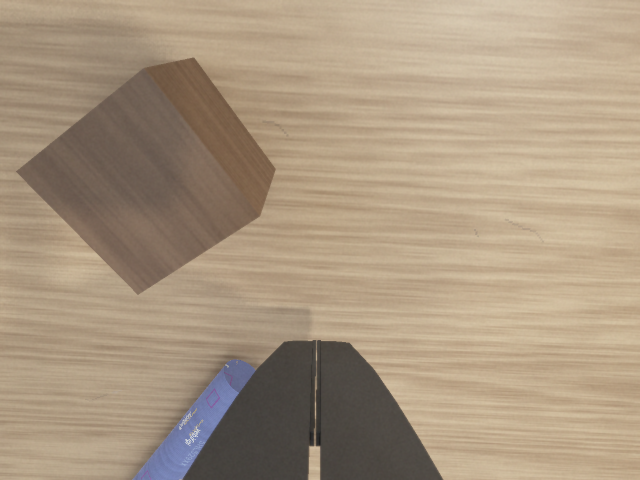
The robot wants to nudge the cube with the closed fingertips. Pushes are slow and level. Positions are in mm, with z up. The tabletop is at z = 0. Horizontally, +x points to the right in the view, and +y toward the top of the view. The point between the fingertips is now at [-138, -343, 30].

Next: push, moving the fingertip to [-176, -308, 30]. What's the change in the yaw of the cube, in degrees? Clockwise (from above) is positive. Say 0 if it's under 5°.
25

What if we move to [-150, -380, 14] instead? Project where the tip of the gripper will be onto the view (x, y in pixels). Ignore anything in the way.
[284, 399]

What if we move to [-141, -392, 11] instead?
[309, 418]

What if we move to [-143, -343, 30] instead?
[297, 346]
